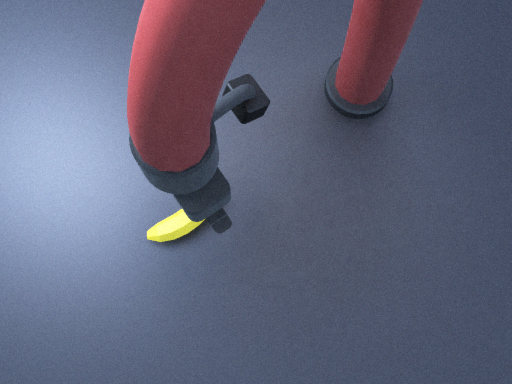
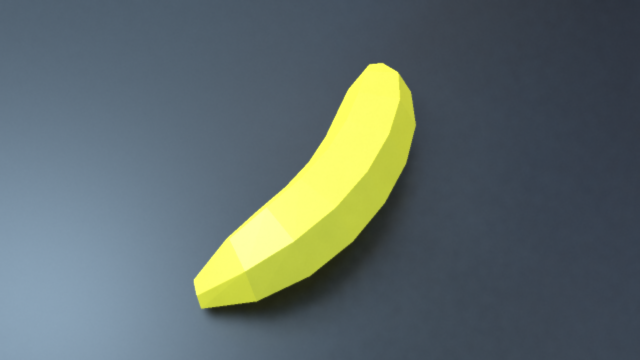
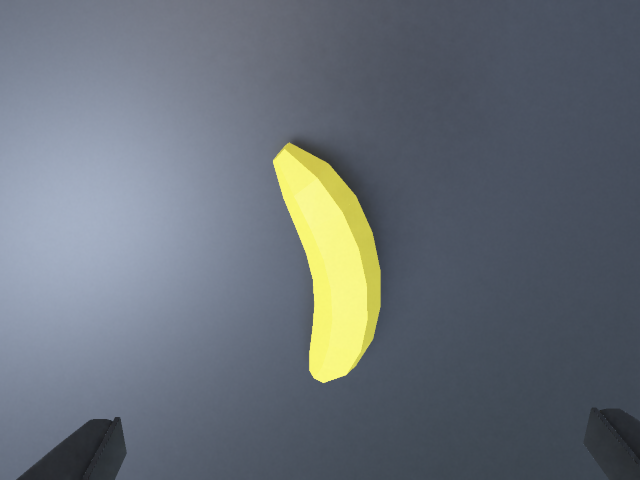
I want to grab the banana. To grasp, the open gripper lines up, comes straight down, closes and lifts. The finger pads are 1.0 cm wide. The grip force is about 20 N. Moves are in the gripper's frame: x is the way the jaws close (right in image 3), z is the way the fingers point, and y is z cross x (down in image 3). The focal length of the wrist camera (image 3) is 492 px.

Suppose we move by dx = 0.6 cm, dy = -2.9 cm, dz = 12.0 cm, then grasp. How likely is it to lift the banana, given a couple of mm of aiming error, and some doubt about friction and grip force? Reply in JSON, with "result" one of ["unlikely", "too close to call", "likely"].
{"result": "likely"}

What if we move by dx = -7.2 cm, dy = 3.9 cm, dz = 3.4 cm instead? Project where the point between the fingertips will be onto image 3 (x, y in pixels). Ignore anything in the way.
(113, 458)

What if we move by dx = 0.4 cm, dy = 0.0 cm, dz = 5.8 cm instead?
(352, 306)

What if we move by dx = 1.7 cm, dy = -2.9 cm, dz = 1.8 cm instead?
(425, 274)

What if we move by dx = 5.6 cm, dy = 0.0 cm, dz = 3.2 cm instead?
(542, 347)

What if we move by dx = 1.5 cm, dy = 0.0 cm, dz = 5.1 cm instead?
(390, 316)

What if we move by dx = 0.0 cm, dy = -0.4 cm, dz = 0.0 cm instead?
(357, 414)

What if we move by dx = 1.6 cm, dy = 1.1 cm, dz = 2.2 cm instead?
(408, 404)
